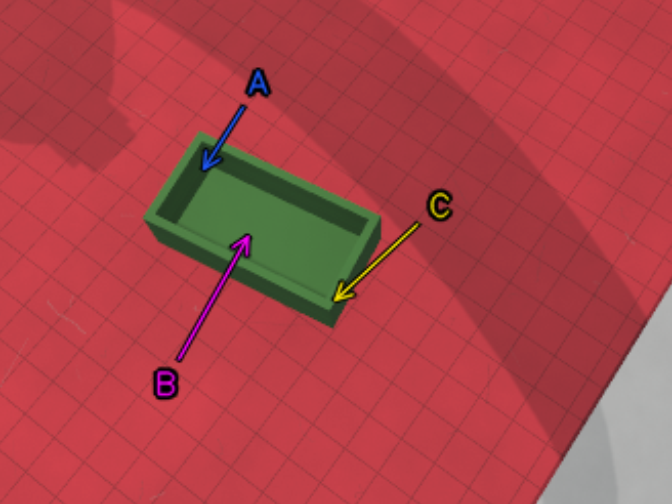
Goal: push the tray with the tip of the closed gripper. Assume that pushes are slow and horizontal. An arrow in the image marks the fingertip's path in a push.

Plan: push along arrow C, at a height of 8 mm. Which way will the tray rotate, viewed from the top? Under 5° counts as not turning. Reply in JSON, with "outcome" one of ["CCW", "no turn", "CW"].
{"outcome": "CW"}
